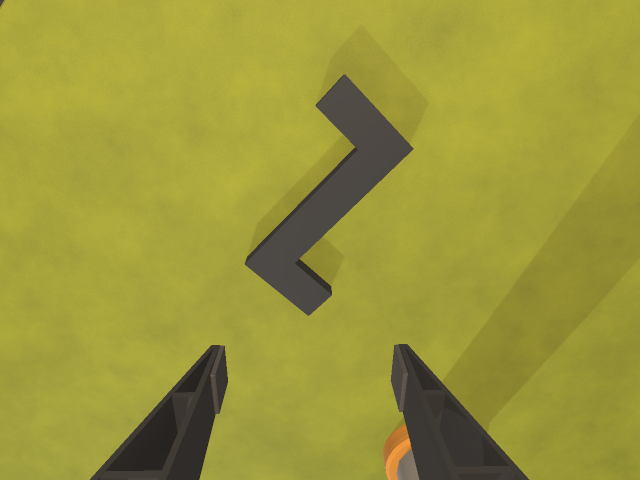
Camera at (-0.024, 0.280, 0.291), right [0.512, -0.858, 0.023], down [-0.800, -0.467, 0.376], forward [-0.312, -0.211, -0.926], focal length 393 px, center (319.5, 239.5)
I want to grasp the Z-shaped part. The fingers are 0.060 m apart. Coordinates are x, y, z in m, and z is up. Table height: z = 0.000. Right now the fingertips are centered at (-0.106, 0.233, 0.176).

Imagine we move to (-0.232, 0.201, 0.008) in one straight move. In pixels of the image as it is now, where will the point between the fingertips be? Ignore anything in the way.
(269, 350)

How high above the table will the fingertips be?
0.008 m

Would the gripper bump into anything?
No.

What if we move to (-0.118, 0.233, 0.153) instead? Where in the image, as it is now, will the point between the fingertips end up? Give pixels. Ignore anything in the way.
(296, 347)

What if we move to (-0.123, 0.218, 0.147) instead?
(318, 360)
